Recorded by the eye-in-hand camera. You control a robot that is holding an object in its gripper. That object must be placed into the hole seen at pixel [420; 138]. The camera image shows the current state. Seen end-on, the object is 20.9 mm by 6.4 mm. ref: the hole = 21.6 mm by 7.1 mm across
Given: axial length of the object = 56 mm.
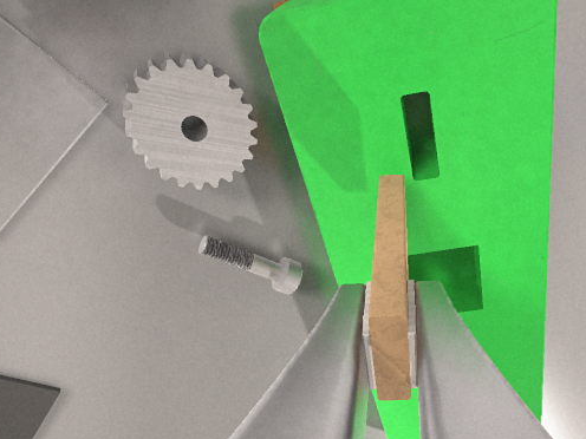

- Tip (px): (394, 212)
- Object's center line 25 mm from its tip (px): (393, 264)
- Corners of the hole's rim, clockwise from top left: (399, 95), (429, 90), (440, 177), (413, 181)
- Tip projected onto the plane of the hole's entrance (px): (394, 203)

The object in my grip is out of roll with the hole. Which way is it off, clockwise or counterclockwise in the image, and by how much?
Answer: Clockwise, by 7°.

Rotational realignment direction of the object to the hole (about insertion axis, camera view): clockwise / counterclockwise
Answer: counterclockwise

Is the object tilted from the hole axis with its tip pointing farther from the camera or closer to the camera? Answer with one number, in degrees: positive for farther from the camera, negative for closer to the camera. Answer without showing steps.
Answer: 0

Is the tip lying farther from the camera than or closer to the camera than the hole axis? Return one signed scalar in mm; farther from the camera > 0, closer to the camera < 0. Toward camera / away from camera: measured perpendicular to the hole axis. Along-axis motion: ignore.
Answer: 17.3
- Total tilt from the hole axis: 0 deg
